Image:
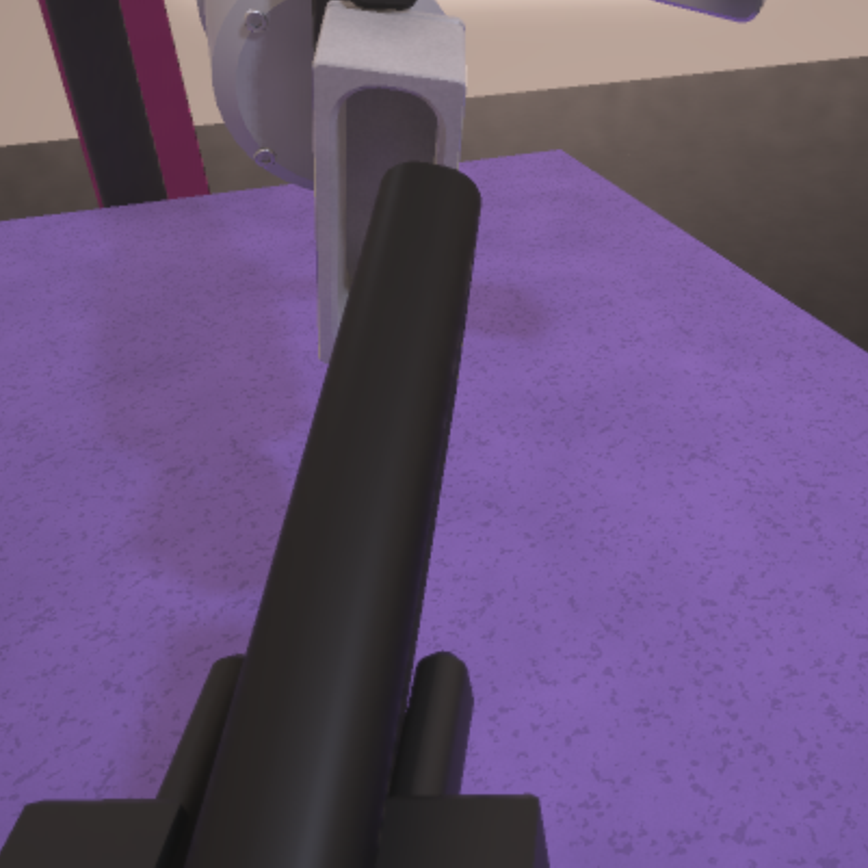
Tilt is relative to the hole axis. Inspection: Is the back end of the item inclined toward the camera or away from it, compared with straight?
The back end is inclined 6° away from the camera.
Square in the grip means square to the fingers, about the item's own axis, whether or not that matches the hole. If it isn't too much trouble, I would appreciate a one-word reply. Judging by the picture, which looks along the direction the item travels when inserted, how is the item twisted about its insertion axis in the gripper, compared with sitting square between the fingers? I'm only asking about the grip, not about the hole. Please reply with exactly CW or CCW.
CW
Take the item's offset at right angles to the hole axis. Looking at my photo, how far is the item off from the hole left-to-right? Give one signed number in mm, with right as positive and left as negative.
+8 mm
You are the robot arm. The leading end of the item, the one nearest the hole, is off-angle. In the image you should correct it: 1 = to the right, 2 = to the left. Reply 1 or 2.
2
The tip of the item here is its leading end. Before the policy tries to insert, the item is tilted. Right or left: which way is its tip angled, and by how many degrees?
Right, 7 degrees
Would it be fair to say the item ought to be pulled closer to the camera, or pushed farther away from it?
pushed
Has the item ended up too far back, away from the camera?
No
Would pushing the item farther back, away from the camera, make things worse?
No
